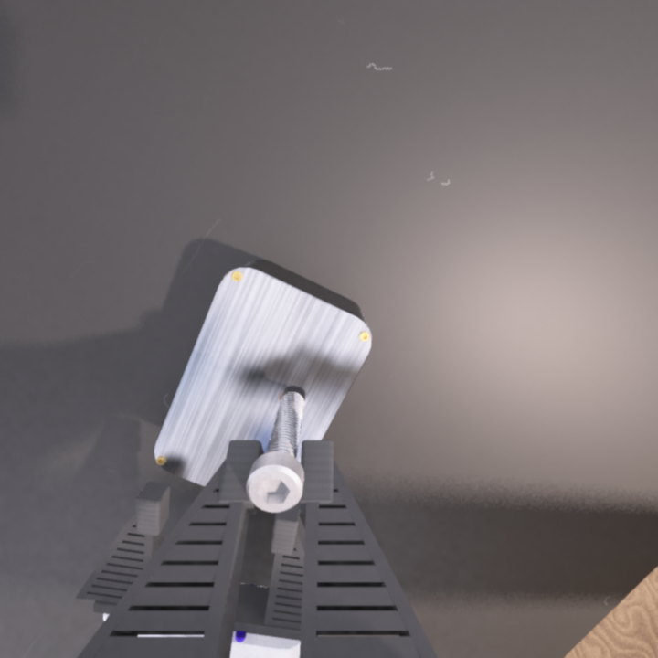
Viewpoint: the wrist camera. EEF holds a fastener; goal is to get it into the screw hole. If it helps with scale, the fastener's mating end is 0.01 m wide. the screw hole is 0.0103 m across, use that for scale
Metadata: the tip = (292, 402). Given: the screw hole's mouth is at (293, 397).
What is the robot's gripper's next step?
It's lined up and straight, so push it straight in.

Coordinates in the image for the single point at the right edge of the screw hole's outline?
(305, 400)

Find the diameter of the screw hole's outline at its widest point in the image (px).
24 px

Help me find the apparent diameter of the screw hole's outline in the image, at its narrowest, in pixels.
22 px

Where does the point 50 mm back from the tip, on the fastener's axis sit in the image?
(274, 487)

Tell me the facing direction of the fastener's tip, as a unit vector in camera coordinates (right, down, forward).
[0.00, -0.27, 0.96]

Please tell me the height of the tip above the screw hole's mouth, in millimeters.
4 mm

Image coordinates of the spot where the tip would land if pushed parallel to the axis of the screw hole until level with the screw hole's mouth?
(293, 397)

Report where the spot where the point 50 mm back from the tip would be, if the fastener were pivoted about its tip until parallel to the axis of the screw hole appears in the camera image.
(274, 488)
